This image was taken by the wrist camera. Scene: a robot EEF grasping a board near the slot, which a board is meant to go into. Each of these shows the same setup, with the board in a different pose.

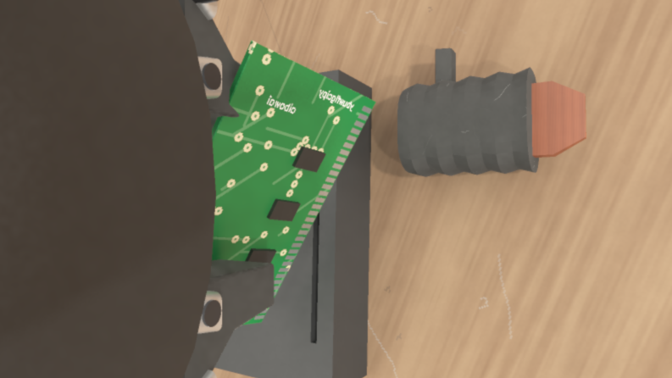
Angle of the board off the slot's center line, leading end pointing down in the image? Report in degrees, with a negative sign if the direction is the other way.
4
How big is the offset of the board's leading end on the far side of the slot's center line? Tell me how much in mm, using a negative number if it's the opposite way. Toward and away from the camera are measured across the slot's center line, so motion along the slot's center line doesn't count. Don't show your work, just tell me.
-3.1
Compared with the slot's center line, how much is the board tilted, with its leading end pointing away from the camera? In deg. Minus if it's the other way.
-7
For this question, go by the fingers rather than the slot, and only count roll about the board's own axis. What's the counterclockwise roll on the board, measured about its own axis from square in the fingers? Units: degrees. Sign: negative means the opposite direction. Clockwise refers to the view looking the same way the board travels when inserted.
-30

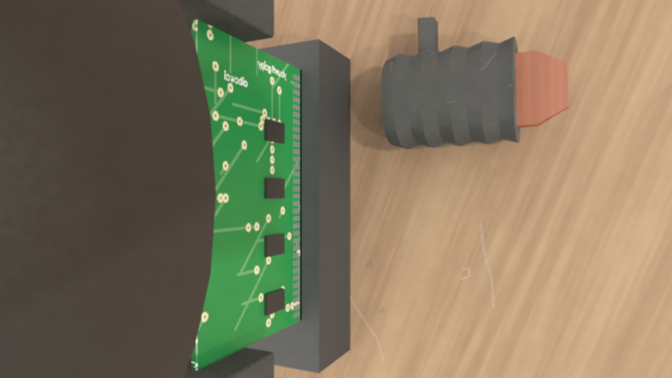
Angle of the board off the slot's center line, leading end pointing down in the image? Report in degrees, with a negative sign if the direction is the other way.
0
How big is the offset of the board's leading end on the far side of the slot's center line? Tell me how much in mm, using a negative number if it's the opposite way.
0.0
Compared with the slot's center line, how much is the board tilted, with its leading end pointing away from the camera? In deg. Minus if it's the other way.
0
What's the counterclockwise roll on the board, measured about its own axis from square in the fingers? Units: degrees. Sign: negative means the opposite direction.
0

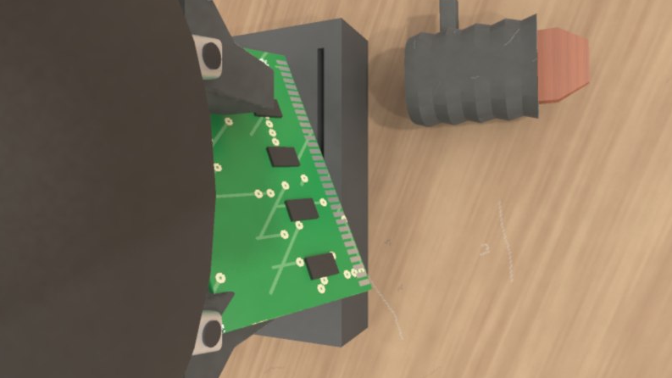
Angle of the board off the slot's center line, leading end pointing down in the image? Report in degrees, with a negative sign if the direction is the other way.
-6
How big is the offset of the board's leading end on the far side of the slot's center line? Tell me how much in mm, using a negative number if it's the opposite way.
-3.7
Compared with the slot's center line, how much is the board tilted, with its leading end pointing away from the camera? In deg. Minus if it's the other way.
-20
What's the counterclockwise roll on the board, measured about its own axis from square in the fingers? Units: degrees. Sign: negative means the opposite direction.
25
